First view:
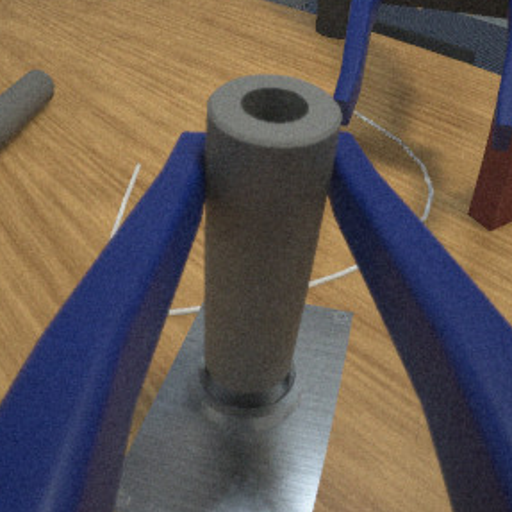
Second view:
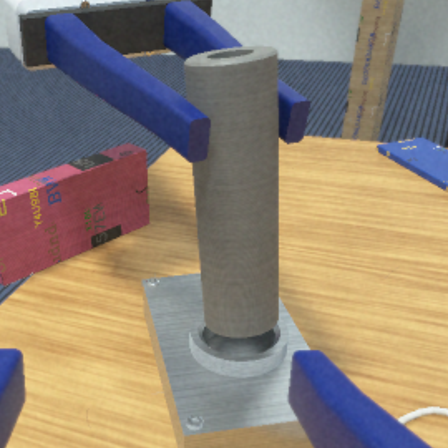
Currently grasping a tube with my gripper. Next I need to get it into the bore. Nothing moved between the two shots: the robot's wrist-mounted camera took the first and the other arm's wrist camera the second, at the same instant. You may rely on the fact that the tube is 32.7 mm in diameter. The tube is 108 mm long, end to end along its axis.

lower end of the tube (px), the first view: [248, 355]
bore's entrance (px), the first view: [247, 370]
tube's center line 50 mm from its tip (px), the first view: [257, 267]
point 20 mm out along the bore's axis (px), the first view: [249, 336]
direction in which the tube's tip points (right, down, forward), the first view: [-0.06, 0.83, 0.56]
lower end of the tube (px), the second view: [241, 318]
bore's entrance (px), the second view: [238, 330]
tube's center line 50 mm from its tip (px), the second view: [236, 210]
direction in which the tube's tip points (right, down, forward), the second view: [0.13, 0.84, 0.53]
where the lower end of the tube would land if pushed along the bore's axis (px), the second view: [240, 332]
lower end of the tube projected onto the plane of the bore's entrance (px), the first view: [247, 368]
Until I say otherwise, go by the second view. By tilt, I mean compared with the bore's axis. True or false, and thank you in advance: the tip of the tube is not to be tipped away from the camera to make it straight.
False
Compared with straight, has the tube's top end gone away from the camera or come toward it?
Away
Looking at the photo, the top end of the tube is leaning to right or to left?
left
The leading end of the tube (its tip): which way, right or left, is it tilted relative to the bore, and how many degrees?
Right, 5°
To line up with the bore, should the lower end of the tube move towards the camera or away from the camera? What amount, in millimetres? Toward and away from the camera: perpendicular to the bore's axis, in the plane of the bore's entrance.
away, 1 mm
